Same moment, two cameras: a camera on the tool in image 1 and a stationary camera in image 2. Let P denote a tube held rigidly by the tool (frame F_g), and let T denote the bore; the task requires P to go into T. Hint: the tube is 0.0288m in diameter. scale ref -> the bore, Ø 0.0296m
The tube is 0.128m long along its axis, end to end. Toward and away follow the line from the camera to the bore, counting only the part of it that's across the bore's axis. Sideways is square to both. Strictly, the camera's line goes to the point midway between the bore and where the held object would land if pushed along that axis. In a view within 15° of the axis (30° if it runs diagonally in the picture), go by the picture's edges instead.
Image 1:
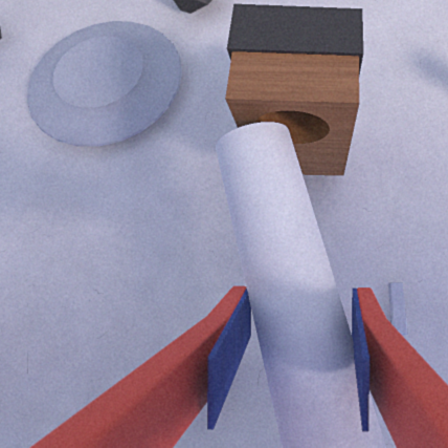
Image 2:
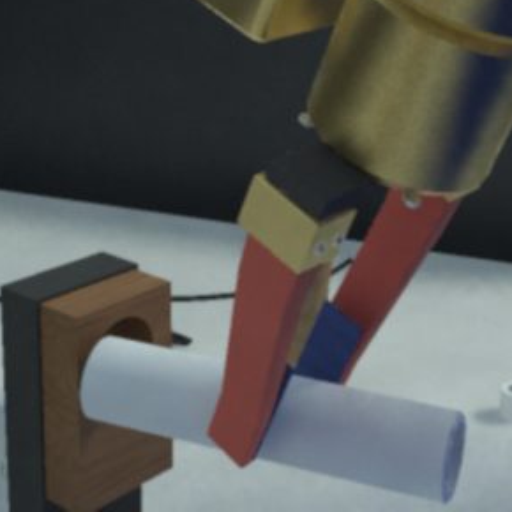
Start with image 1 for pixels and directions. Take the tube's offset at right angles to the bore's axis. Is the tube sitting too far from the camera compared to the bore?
Yes
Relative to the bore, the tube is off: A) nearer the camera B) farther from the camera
B
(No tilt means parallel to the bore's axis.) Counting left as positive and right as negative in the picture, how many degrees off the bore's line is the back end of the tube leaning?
-18.9°
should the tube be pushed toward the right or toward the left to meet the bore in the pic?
toward the right
